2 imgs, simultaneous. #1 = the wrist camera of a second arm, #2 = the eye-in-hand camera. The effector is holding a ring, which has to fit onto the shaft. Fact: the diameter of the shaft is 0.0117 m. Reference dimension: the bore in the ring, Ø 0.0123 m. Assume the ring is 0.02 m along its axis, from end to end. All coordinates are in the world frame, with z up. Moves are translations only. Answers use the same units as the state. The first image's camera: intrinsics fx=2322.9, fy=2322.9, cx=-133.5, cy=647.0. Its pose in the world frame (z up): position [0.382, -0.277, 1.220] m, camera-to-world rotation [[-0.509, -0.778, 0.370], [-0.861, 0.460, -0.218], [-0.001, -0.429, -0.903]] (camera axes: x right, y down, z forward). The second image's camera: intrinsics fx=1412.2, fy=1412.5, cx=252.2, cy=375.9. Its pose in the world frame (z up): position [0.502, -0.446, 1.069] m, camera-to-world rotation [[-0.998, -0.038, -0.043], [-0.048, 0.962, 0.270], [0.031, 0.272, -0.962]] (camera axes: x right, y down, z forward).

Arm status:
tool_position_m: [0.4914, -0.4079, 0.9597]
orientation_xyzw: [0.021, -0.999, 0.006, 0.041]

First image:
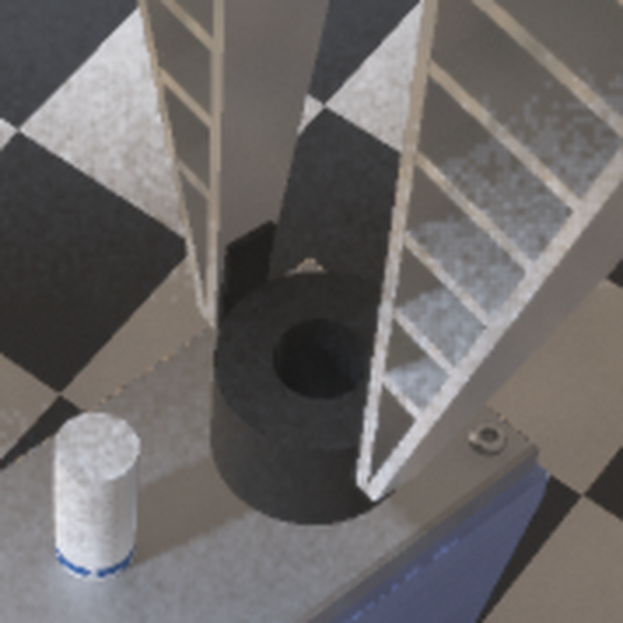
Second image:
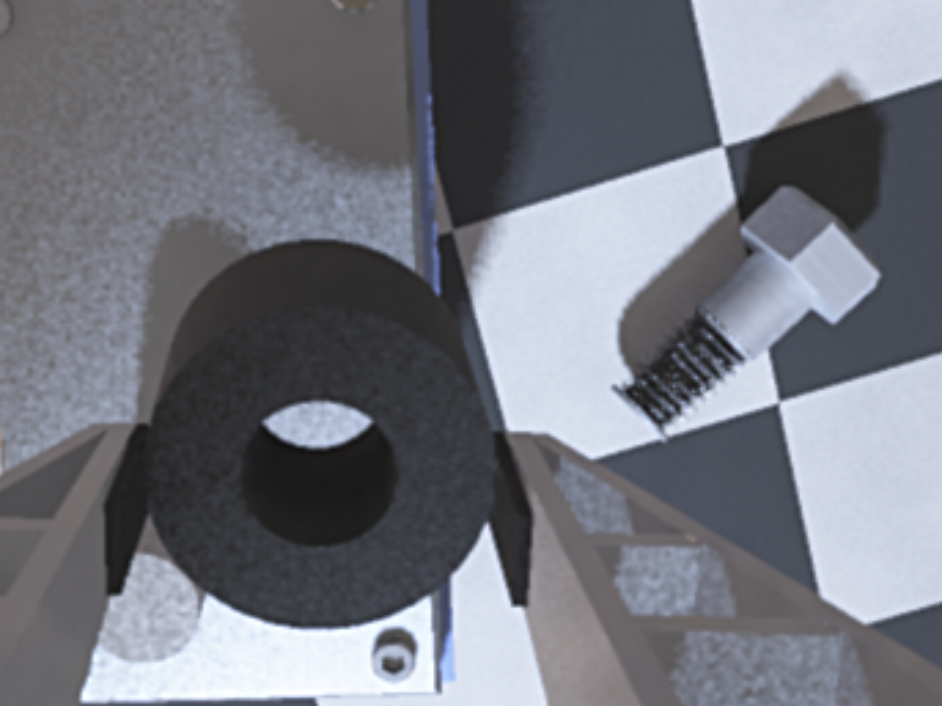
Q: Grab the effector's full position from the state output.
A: [0.4914, -0.4079, 0.9597]
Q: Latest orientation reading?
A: [0.021, -0.999, 0.006, 0.041]
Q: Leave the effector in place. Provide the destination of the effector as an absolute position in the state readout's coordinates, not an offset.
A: [0.4914, -0.4079, 0.9597]
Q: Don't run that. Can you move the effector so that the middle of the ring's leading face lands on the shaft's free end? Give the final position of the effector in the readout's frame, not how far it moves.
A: [0.5069, -0.3834, 0.9560]
